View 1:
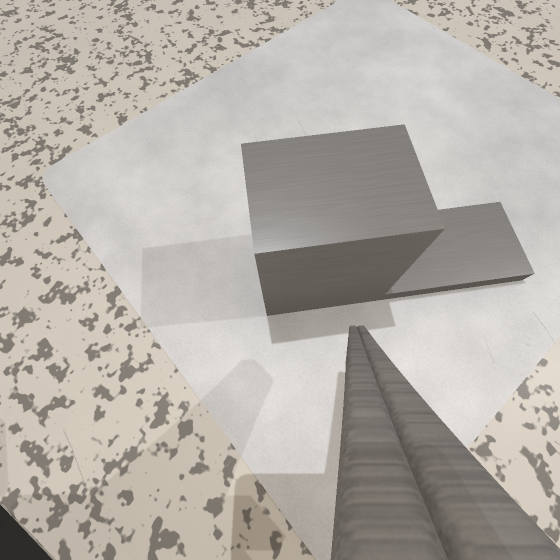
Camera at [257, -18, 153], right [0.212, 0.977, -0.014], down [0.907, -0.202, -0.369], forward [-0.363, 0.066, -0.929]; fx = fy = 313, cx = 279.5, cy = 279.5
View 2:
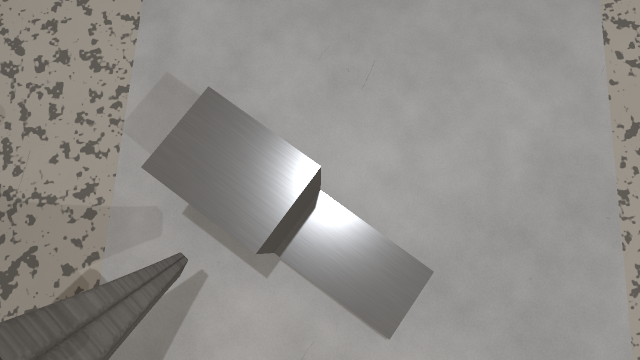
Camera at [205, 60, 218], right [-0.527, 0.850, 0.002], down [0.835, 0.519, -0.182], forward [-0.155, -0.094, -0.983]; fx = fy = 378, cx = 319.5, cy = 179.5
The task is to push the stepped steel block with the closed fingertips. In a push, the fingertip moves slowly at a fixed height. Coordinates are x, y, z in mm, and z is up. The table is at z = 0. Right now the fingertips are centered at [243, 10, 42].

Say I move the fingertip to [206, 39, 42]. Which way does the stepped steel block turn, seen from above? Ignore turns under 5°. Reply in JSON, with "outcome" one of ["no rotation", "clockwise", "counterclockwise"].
{"outcome": "counterclockwise"}
